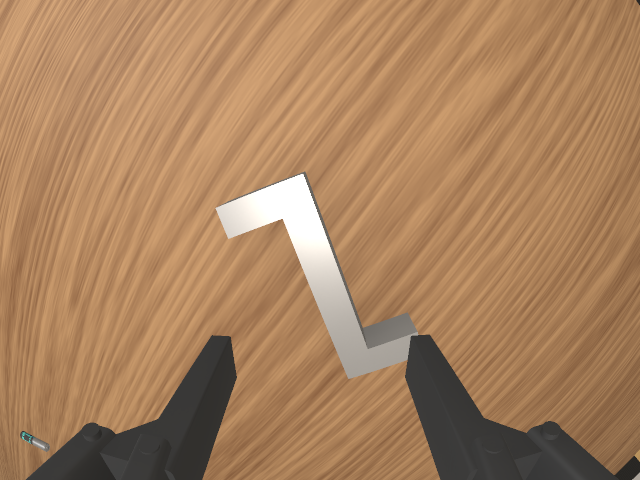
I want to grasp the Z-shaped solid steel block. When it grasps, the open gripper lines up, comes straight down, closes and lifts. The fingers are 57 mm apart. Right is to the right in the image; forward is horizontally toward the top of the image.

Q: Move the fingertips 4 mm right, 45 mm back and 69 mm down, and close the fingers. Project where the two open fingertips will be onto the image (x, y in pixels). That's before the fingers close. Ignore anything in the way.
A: (277, 354) and (378, 353)

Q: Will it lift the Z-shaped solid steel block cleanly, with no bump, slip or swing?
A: No

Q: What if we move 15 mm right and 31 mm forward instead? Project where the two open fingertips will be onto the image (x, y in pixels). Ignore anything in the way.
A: (272, 269) and (463, 267)

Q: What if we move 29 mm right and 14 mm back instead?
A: (322, 393) and (477, 381)

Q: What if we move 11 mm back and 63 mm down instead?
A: (264, 304) and (376, 304)

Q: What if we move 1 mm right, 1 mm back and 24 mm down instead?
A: (250, 326) and (395, 325)

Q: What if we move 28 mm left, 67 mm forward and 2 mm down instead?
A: (133, 151) and (323, 140)

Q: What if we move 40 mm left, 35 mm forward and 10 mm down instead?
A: (125, 246) and (284, 246)

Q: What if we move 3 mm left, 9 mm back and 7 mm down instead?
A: (234, 367) and (393, 367)

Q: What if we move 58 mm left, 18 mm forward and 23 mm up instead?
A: (43, 327) and (203, 350)
